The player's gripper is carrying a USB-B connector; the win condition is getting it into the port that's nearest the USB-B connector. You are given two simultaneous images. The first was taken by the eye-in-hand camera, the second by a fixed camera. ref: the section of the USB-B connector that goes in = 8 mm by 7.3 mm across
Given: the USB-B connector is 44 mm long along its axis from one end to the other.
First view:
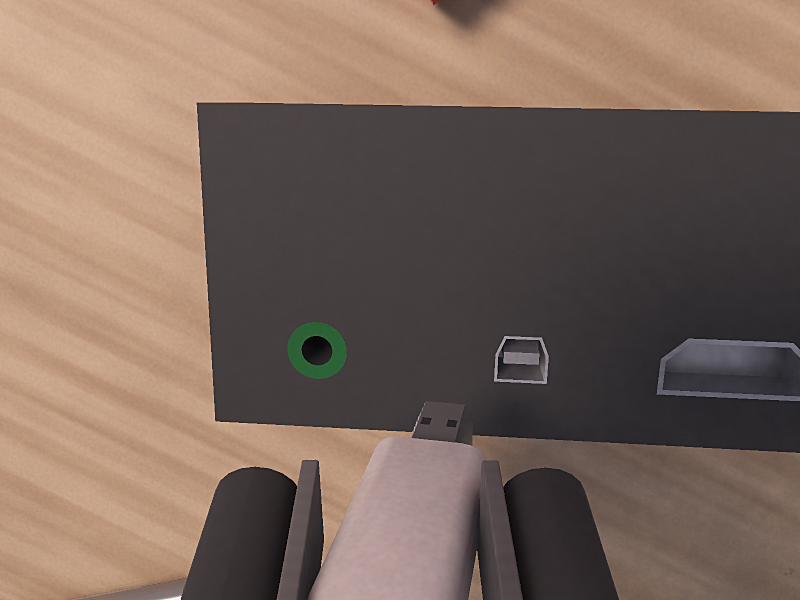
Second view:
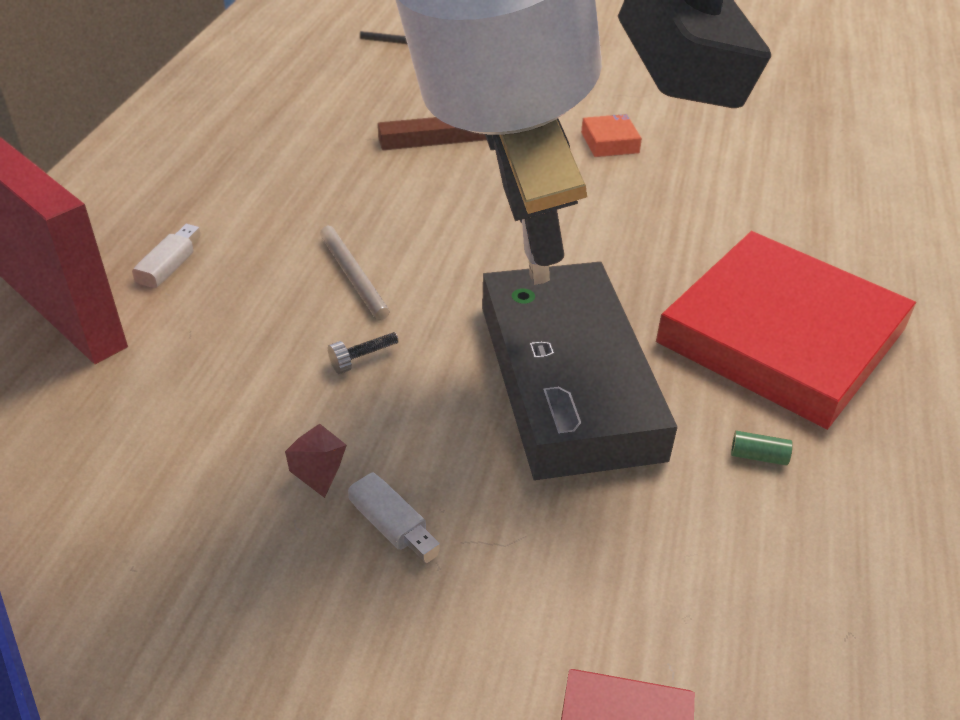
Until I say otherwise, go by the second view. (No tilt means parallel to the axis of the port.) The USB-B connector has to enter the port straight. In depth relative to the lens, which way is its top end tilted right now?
Away from the lens
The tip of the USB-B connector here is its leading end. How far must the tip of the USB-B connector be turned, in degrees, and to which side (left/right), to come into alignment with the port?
7.4 degrees, left
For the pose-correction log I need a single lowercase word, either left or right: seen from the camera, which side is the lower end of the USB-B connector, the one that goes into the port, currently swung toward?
right
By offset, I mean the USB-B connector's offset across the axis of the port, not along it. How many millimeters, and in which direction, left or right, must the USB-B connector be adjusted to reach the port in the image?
3.5 mm, right
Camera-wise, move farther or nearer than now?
Nearer
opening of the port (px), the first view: (521, 359)
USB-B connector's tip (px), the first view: (445, 424)
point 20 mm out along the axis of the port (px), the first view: (531, 404)
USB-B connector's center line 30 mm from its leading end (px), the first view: (401, 568)
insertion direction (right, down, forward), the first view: [0.09, -0.27, 0.96]
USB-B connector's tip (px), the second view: (540, 279)
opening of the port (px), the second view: (542, 349)
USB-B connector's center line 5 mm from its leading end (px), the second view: (539, 269)
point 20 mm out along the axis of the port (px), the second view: (545, 314)
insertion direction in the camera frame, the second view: [-0.03, 0.73, 0.69]
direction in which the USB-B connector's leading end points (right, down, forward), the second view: [0.09, 0.79, 0.60]
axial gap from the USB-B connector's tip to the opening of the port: 29.2 mm
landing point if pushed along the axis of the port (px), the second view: (535, 329)
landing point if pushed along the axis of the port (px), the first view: (449, 355)
